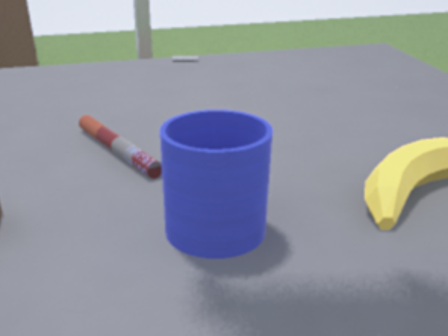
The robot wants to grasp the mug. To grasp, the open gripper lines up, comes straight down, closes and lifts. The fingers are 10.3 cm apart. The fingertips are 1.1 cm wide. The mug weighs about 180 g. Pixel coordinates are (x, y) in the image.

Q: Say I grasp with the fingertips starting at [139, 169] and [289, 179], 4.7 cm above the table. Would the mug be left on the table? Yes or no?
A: No
